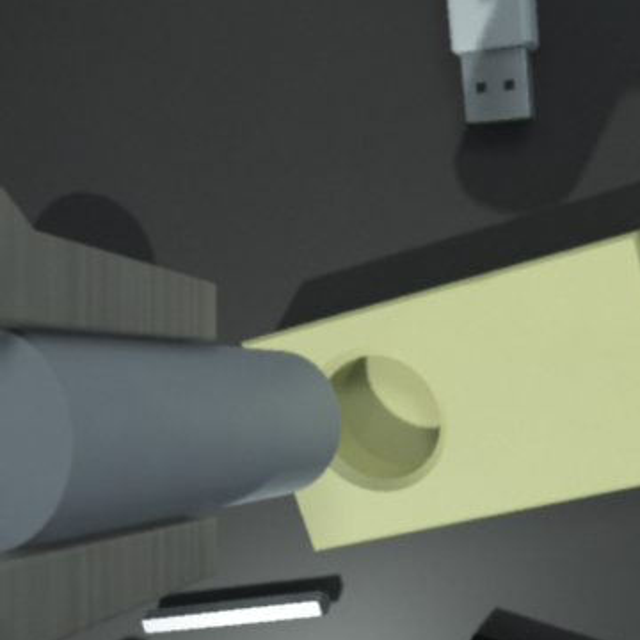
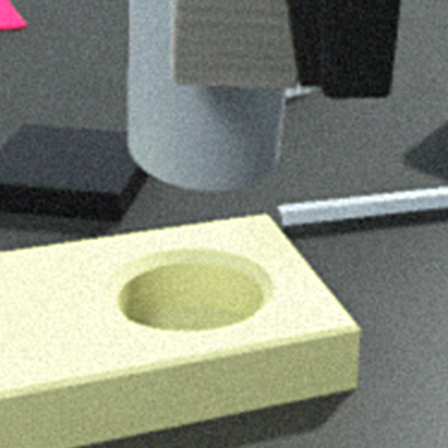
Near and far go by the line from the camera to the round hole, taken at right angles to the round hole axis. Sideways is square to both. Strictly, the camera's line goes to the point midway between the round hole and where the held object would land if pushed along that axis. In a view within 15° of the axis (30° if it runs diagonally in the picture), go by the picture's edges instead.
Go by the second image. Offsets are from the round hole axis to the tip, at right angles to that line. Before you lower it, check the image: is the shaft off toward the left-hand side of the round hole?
No
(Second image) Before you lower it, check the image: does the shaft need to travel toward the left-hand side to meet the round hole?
Yes
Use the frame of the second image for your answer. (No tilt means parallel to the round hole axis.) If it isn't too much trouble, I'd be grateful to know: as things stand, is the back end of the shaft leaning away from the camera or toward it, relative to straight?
Toward
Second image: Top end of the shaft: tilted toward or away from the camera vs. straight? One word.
toward
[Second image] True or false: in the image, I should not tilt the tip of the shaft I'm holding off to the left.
True
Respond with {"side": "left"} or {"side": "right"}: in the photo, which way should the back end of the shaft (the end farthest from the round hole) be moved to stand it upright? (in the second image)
{"side": "left"}
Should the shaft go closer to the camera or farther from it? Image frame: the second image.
Farther
